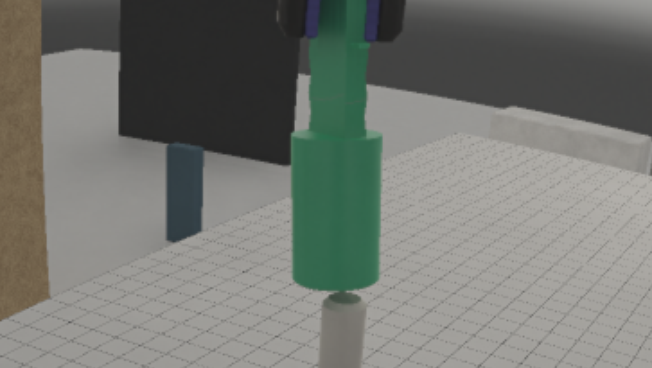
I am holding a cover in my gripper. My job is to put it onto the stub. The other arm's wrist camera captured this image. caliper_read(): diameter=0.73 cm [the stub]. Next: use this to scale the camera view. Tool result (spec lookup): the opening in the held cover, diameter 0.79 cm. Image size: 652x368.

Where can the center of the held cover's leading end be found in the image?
(335, 278)

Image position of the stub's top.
(345, 298)

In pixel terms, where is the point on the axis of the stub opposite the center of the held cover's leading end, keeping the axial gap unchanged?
(346, 284)

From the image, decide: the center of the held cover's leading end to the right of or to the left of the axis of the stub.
left

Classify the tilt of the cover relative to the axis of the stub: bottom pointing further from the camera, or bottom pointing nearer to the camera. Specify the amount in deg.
nearer, 4°

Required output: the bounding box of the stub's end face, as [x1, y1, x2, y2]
[329, 291, 361, 304]

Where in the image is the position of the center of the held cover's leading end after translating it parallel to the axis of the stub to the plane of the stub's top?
(334, 292)

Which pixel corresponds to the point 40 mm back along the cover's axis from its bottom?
(338, 30)

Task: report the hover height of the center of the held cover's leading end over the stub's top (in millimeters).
2 mm

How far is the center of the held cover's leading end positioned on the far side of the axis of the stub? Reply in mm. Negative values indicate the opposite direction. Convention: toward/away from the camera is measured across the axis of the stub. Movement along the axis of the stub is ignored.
+2

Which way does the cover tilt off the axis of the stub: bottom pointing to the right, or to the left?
right

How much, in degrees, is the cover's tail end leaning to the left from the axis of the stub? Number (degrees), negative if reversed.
+4
